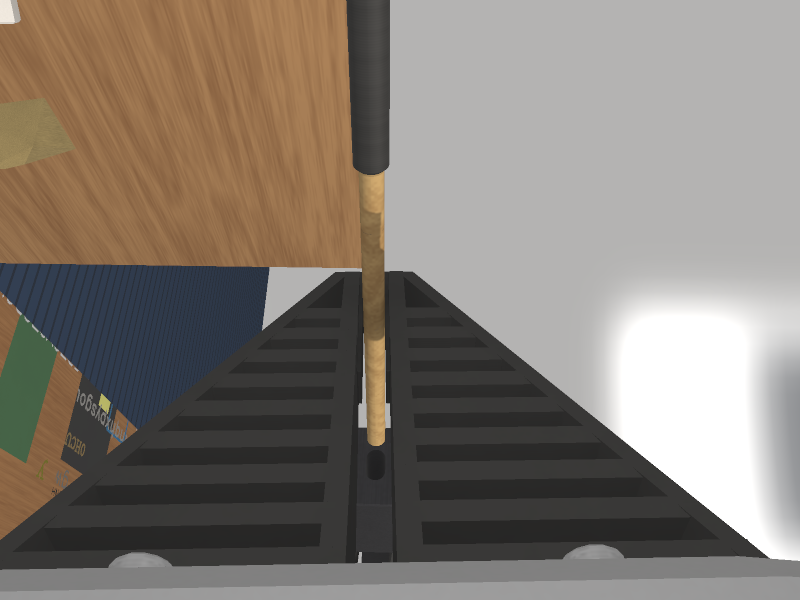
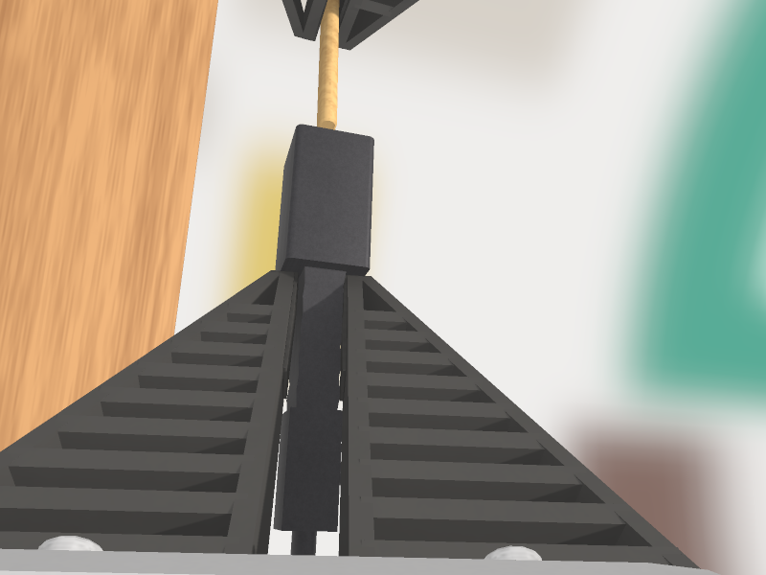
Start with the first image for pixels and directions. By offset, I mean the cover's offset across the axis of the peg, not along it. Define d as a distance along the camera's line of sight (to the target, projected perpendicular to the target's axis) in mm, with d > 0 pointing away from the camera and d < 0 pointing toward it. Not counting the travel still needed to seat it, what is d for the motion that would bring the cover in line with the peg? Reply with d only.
2.0
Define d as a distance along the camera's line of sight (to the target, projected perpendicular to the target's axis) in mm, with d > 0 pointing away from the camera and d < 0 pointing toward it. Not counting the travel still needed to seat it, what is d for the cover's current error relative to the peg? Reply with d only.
-2.0
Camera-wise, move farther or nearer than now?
Farther
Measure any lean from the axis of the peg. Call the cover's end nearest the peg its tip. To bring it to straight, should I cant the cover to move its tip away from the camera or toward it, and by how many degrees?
Tip away from the camera, 8°
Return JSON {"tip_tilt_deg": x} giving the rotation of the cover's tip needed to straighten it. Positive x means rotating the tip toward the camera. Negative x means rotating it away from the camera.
{"tip_tilt_deg": -8}
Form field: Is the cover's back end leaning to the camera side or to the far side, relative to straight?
The back end leans 8° to the far side.
